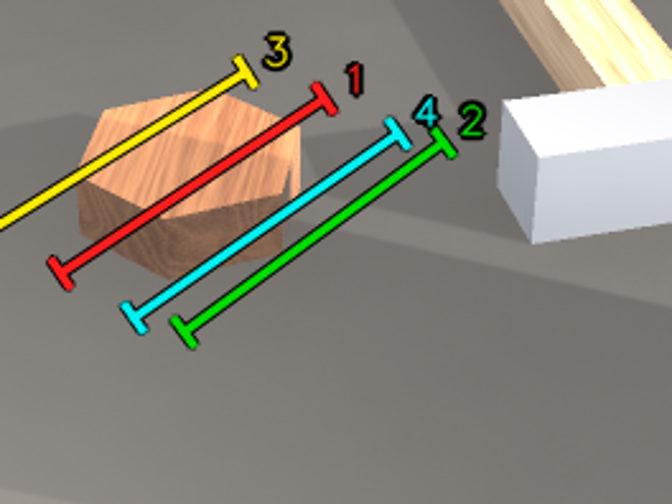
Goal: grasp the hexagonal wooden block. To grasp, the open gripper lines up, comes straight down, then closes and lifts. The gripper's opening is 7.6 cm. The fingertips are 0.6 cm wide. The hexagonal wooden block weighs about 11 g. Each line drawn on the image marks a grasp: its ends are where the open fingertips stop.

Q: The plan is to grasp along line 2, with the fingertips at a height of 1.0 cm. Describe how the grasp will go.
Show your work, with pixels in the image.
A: Open fingertips: (184, 332) and (443, 142)
Way in: clear.
Between the pads: nothing. They close 0.7 cm to the side of it.
Answer: The fingers miss it, and close on air.
